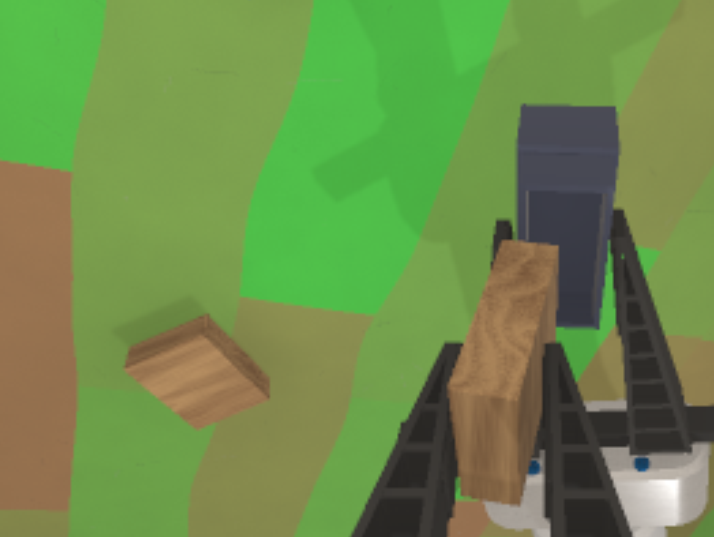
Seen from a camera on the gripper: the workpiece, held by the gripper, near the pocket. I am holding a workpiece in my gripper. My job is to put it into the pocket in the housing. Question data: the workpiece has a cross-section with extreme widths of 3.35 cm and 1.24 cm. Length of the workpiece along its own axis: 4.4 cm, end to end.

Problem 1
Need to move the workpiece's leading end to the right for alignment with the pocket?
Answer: Yes

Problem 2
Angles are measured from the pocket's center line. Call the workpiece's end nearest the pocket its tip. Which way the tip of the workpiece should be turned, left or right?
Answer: It should be turned to the left.

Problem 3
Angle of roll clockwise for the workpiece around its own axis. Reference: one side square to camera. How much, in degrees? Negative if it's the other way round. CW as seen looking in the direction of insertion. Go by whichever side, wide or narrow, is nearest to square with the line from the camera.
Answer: -11.9

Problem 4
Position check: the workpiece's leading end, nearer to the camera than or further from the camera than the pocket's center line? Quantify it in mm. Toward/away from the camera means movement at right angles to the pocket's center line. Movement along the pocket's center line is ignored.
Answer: Further, 8.3 mm

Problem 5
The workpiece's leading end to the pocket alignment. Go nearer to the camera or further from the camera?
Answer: Nearer

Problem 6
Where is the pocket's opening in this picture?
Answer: [562, 263]

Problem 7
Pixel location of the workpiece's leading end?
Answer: [530, 299]

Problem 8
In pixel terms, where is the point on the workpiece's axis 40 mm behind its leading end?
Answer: [490, 437]

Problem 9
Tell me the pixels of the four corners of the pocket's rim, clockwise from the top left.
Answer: [526, 190], [607, 193], [593, 324], [524, 321]

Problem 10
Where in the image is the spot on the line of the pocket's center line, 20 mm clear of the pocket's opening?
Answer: [561, 323]

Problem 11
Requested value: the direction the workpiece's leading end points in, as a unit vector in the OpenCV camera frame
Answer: [0.20, -0.65, 0.73]

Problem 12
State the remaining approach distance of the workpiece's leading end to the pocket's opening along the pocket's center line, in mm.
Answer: 3.8 mm

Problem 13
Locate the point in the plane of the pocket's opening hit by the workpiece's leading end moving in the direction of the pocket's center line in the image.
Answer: [531, 289]

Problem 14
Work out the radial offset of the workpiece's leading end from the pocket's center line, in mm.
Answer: 10.8 mm
